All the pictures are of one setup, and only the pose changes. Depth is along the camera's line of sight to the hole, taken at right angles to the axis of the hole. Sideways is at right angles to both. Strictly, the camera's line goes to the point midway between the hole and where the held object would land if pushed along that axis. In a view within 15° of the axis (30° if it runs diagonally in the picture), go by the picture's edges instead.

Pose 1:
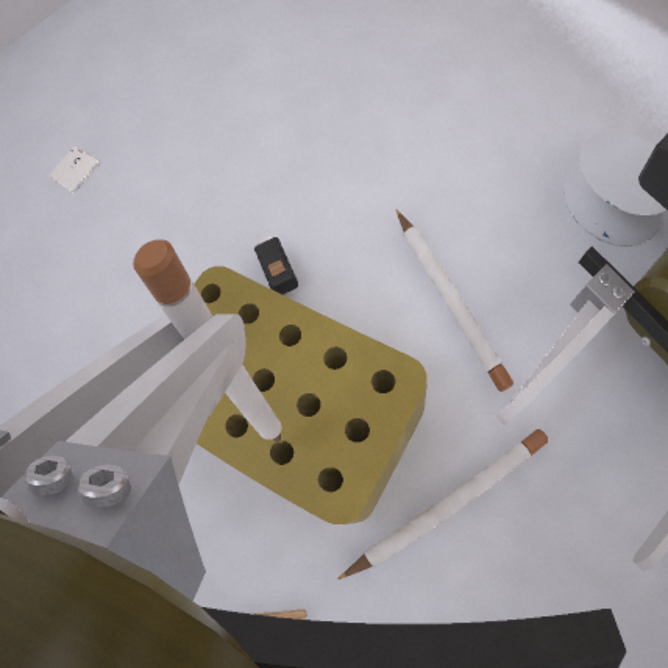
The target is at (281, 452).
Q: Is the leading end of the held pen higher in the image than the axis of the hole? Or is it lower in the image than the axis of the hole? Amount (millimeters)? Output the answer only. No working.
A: 3.4 mm higher
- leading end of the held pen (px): (280, 442)
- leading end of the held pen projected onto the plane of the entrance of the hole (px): (282, 443)
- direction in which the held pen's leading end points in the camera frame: [0.00, 0.55, 0.83]

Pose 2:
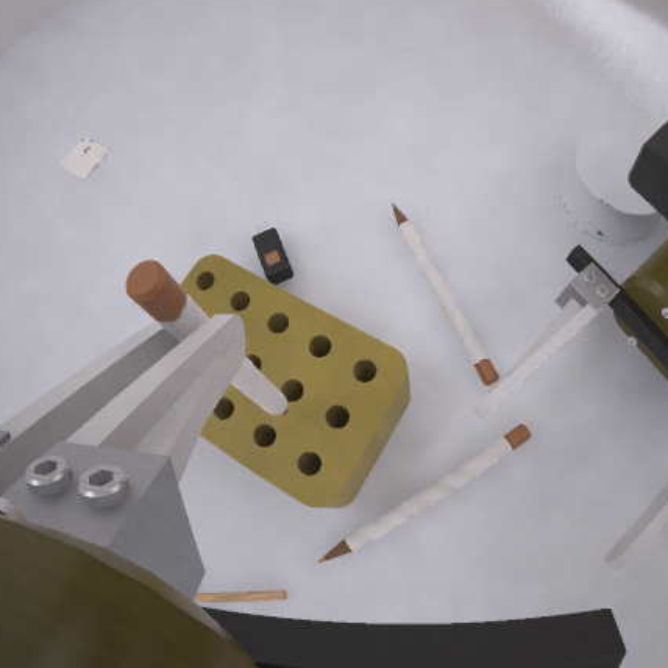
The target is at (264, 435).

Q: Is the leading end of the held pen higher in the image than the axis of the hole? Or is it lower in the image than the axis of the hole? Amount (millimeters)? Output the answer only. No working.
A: 12.5 mm higher

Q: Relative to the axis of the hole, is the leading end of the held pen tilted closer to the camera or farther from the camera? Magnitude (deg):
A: 1° farther
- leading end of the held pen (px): (287, 413)
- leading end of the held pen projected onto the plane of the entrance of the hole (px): (291, 416)
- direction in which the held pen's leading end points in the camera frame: [0.02, 0.43, 0.90]

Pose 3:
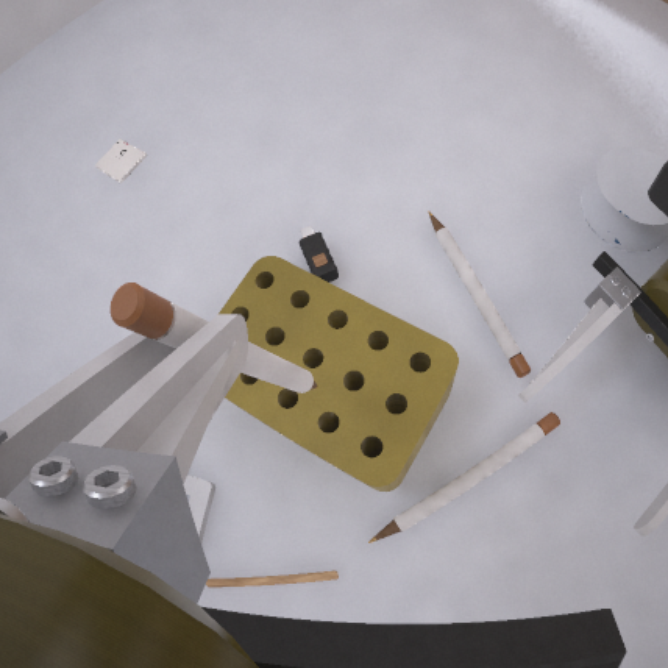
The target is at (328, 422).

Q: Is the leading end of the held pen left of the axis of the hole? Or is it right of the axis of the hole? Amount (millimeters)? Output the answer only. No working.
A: 0.6 mm left

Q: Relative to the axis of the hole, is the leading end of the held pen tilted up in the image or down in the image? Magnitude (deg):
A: 7° up
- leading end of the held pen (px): (317, 387)
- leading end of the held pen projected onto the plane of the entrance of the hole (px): (328, 402)
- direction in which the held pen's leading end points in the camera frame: [0.15, 0.30, 0.94]

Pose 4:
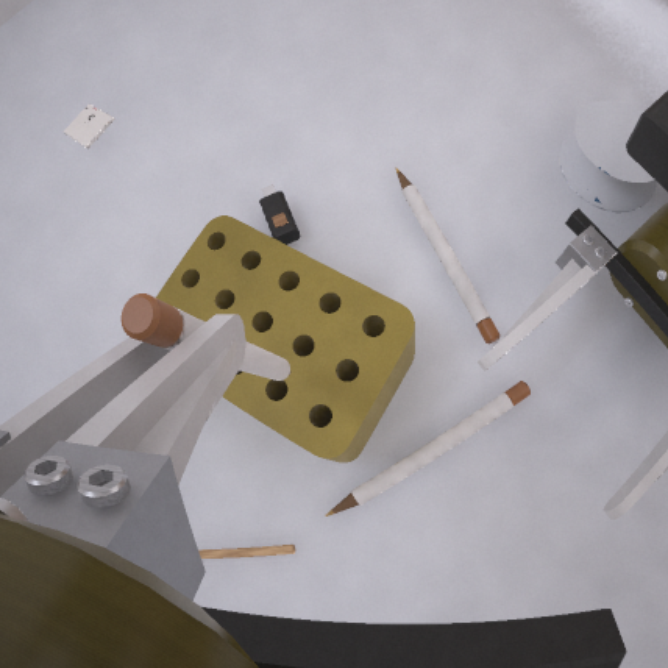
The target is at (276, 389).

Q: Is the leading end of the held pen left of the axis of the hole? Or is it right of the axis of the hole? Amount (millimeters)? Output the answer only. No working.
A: 7.9 mm right

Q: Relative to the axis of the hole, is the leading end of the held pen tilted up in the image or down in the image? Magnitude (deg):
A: 7° up
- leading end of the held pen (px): (290, 373)
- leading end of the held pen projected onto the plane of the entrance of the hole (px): (295, 377)
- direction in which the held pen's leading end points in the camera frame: [0.03, 0.24, 0.97]

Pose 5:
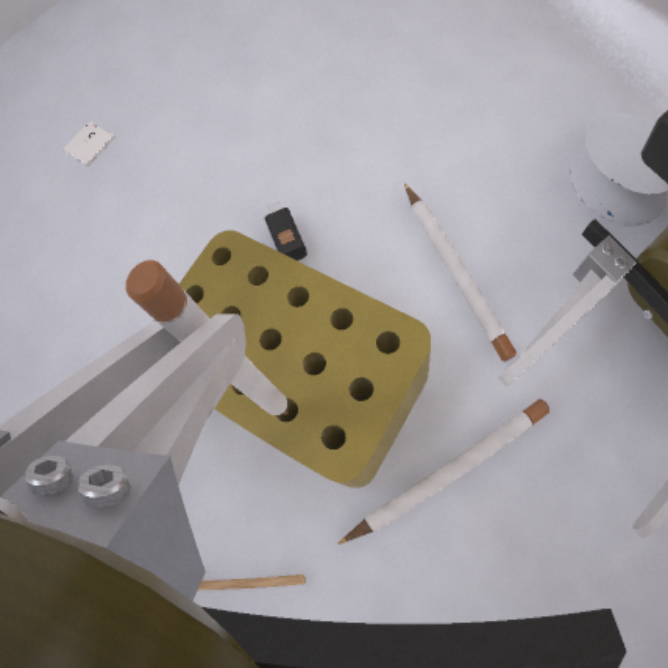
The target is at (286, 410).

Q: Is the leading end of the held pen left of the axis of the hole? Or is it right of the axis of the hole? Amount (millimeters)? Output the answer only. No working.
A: 0.5 mm right

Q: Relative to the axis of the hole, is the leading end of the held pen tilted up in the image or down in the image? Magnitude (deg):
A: 1° down
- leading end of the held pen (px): (287, 413)
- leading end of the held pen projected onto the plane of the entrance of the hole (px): (287, 413)
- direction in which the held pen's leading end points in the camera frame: [0.02, 0.43, 0.90]

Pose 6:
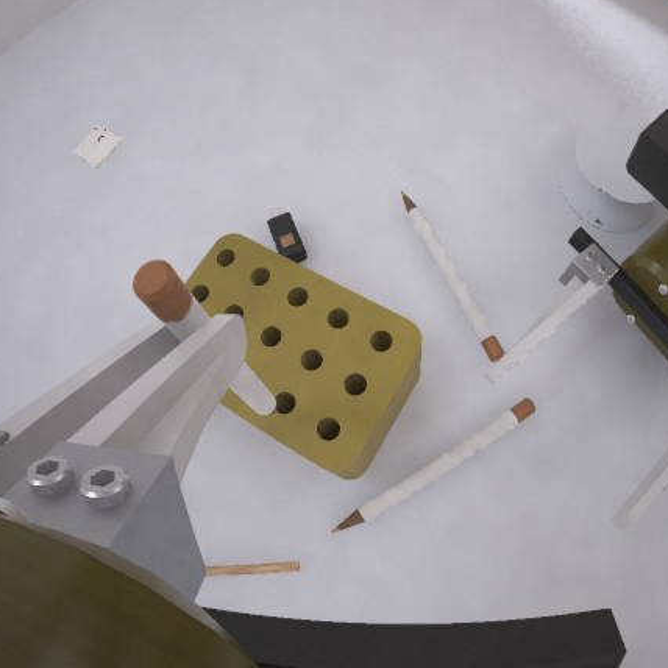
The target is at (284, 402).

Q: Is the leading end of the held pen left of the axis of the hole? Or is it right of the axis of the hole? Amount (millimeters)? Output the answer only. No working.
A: 0.9 mm left
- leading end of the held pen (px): (274, 413)
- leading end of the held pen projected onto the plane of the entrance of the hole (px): (281, 419)
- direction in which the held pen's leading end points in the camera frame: [-0.04, 0.43, 0.90]
